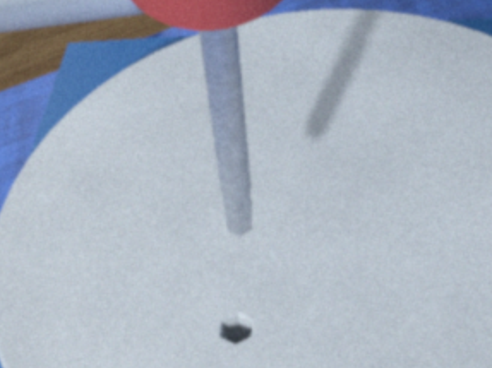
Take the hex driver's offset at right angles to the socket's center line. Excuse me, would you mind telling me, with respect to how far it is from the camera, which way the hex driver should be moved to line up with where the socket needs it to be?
Nearer the camera

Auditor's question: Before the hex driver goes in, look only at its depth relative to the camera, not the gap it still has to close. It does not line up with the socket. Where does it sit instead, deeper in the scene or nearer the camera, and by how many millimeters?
Deeper in the scene, 3 mm

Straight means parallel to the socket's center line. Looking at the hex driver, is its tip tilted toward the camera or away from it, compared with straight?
away

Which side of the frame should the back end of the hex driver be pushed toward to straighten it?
Left

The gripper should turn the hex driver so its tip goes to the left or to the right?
So the tip goes to the right.

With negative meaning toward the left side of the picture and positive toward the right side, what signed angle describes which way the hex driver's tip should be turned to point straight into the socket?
+2°

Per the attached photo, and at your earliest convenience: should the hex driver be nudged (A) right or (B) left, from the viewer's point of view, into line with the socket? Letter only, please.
B

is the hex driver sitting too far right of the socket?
yes
